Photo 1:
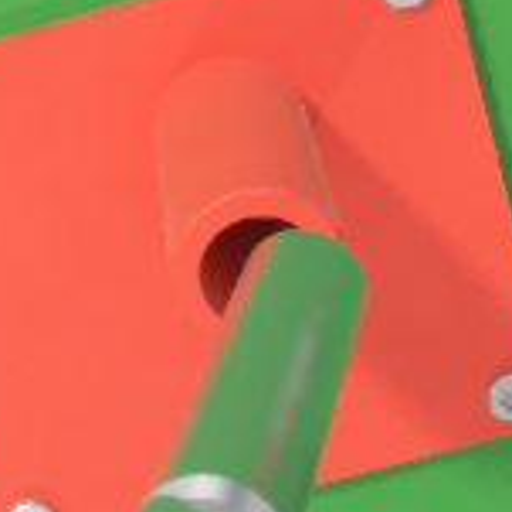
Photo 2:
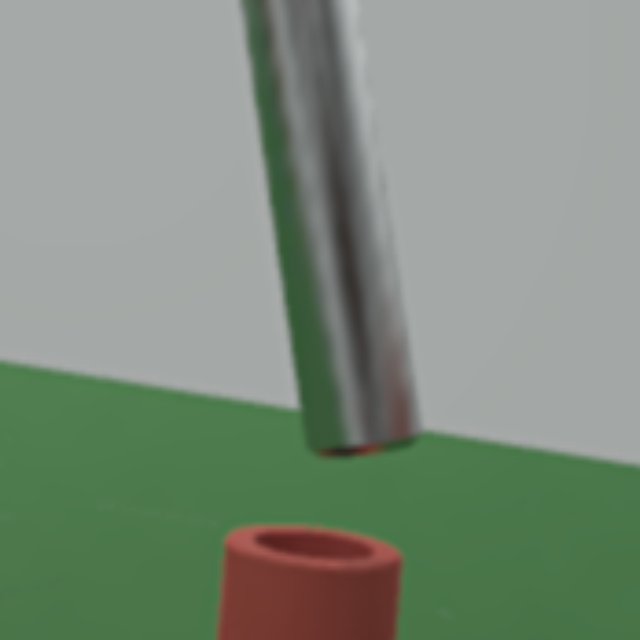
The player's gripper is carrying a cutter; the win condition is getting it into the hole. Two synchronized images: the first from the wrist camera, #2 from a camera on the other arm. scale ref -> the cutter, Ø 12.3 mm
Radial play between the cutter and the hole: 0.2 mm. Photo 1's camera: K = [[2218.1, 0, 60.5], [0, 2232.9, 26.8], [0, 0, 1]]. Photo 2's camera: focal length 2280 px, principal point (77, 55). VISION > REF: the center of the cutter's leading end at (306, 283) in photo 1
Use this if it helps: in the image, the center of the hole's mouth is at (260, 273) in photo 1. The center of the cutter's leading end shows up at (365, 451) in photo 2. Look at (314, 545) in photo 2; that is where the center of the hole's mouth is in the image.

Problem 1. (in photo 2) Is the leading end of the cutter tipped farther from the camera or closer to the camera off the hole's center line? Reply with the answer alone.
Closer
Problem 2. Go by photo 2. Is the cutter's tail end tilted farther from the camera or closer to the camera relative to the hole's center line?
Farther
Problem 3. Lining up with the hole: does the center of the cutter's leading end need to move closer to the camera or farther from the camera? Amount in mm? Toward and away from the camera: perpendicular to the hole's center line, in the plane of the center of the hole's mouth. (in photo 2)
2 mm closer
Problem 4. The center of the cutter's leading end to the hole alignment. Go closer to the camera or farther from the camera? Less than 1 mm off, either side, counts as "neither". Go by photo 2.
Closer
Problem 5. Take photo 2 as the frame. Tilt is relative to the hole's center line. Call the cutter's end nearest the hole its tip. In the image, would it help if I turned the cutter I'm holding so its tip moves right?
No
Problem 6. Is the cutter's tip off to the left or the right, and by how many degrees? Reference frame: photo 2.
The right, 14°
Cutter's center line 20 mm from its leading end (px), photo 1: (273, 375)
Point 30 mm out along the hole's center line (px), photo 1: (289, 414)
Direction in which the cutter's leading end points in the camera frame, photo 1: [0.25, -0.30, 0.92]
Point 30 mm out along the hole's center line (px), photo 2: (339, 254)
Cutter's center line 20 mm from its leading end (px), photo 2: (336, 258)
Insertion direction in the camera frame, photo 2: [-0.09, 1.00, 0.01]
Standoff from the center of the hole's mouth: 10 mm
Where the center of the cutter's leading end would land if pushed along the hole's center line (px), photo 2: (357, 545)
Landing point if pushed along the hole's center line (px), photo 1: (296, 242)
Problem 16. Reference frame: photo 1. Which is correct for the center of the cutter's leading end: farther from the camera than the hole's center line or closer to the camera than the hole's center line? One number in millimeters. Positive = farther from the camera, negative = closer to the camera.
-3
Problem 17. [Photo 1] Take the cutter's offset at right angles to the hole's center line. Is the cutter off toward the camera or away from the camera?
toward the camera
